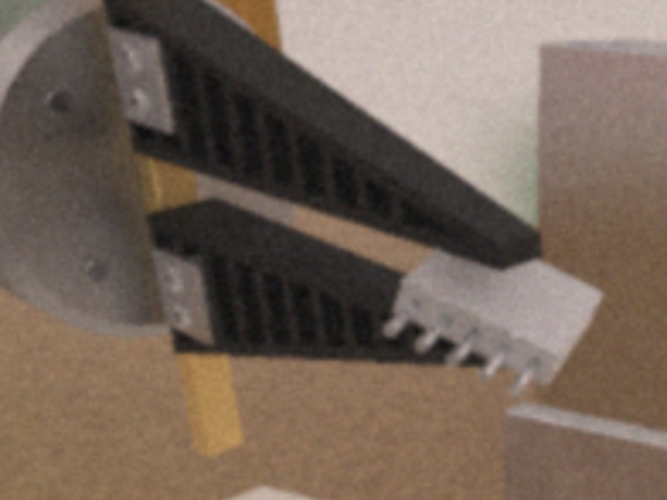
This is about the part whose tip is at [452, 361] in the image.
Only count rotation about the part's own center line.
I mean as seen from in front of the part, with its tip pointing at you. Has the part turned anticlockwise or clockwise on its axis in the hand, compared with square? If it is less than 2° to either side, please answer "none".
clockwise

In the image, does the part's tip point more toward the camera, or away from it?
toward

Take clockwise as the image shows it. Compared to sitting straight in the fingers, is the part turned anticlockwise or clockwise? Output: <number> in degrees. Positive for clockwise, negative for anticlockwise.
24

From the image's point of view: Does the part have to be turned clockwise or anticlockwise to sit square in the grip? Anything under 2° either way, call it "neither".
anticlockwise

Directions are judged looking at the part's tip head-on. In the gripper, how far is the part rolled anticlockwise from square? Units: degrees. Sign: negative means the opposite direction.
-24
